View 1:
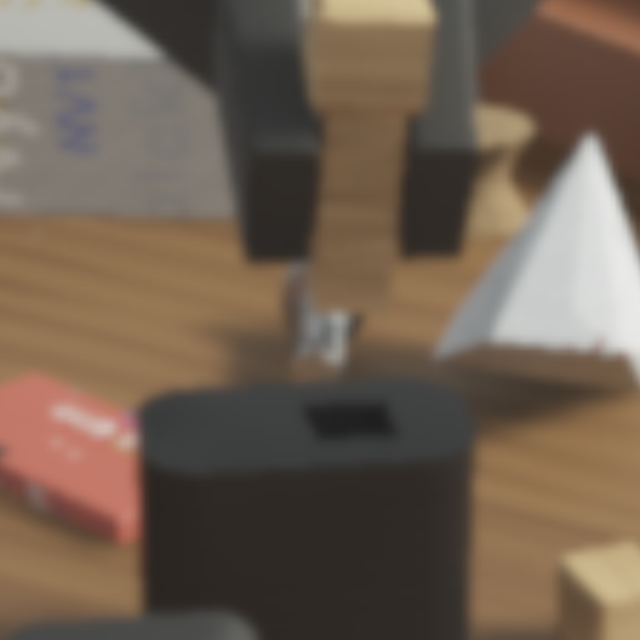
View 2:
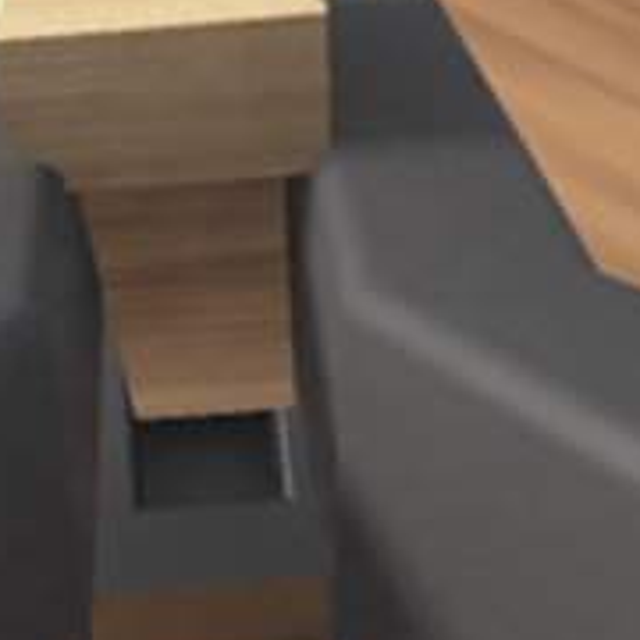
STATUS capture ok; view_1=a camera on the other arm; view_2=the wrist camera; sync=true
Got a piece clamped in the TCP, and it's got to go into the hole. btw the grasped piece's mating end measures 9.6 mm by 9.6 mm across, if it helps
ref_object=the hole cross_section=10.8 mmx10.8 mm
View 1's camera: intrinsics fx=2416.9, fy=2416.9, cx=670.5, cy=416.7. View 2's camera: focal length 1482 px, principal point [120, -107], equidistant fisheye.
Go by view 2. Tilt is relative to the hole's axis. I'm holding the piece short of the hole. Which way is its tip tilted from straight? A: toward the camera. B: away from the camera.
A
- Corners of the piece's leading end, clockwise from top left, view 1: [305, 277], [380, 278], [389, 314], [312, 313]
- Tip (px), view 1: [347, 296]
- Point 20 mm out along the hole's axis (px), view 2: [201, 332]
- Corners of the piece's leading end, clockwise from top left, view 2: [133, 284], [281, 272], [293, 406], [136, 418]
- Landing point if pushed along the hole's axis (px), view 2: [213, 429]
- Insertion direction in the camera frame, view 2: [0.06, 0.63, 0.78]
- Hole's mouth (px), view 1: [349, 418]
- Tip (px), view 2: [211, 344]
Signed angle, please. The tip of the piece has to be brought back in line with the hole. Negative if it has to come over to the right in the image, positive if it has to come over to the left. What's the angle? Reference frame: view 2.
3°
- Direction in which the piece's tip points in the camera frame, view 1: [-0.14, 0.85, 0.50]
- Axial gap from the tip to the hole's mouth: 0.0174 m
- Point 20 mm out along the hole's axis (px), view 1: [351, 276]
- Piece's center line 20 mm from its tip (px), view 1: [358, 152]
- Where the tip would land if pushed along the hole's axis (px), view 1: [345, 419]
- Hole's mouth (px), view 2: [206, 431]
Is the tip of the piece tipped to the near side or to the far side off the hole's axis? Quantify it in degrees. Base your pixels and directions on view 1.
5° to the far side
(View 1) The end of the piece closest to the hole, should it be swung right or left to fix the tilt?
It should be swung right.
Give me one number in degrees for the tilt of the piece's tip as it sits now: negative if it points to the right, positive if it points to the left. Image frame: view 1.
+3°
